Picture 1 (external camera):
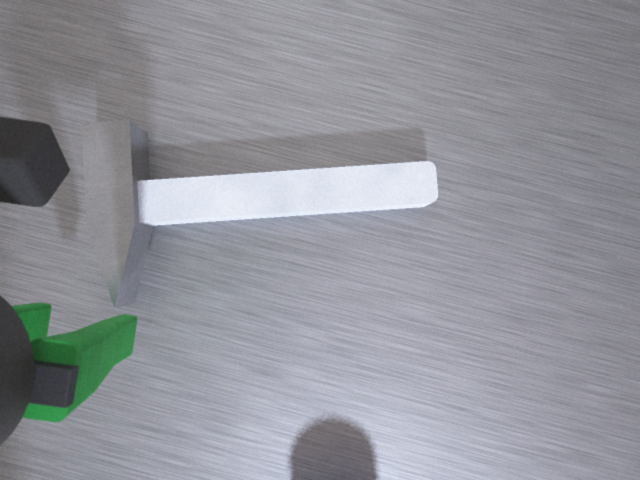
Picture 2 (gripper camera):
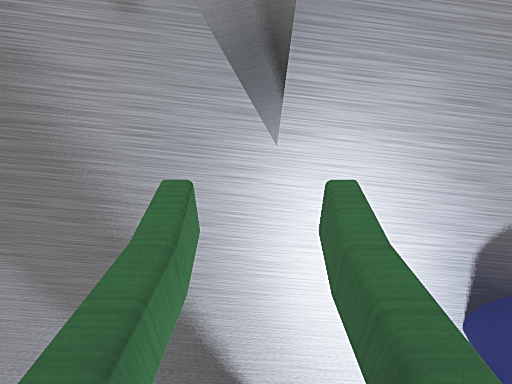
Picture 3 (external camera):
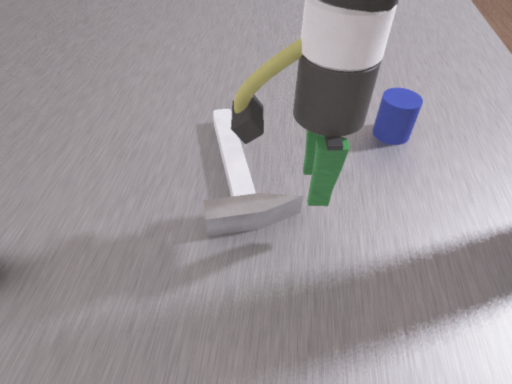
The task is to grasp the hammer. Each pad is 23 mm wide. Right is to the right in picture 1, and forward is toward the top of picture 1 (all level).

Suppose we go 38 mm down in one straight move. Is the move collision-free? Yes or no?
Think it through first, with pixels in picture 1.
Path of the gripper's tip: (83, 329) to (114, 320)
Height above the table: 51 mm to 13 mm
Nothing is in the way.
Answer: Yes
